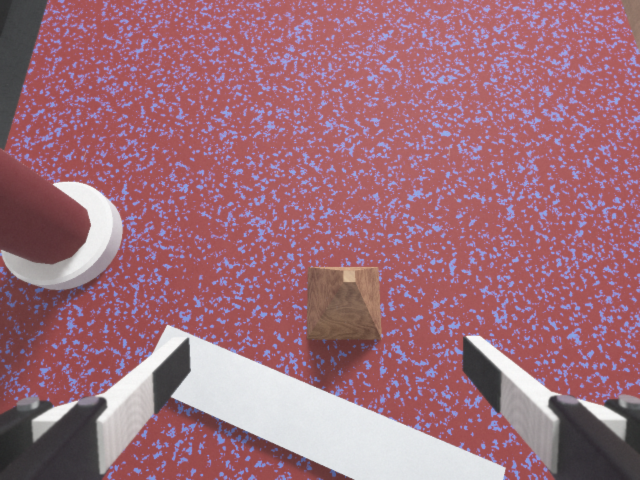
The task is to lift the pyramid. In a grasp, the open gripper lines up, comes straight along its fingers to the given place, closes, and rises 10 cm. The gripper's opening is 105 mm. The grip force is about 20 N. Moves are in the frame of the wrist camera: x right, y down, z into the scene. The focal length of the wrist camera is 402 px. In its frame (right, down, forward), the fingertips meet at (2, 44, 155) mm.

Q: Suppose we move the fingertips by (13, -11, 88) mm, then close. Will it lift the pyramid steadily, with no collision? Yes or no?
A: No
